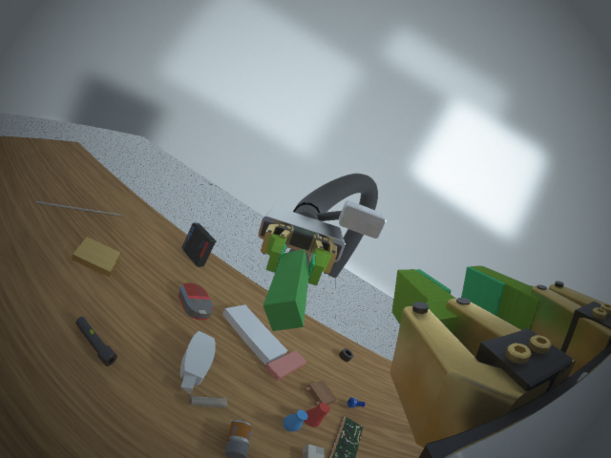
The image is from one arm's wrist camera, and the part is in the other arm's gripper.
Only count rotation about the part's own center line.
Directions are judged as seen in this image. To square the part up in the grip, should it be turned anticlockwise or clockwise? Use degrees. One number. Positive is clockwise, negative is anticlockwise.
31
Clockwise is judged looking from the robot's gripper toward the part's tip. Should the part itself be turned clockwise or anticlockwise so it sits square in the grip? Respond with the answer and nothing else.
Anticlockwise
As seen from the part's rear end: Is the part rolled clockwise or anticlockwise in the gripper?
Clockwise
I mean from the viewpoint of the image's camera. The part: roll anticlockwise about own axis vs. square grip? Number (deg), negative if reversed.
31
